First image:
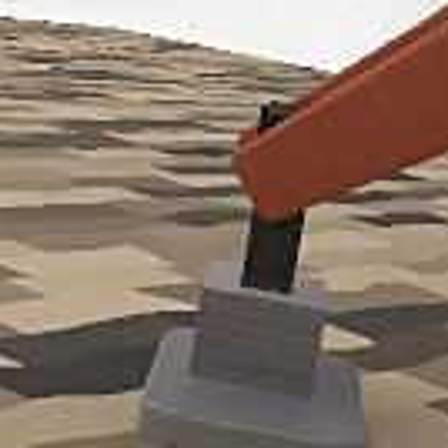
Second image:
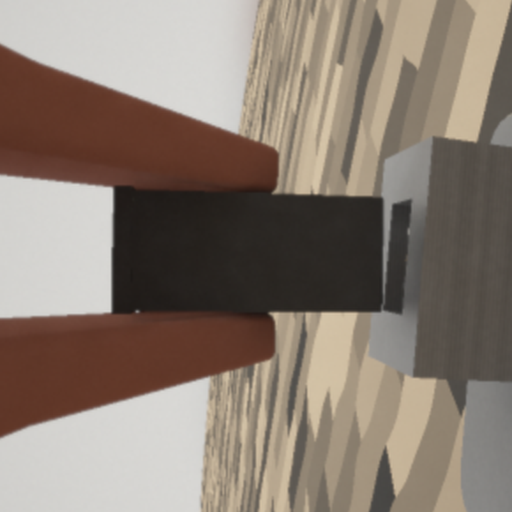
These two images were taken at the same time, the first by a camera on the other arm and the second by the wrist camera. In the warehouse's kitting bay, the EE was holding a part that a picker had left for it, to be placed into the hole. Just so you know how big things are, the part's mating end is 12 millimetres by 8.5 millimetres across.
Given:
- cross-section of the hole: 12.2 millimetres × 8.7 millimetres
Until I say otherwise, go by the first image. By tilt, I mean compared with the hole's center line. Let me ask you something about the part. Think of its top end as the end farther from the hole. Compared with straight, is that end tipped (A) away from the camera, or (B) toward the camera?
B
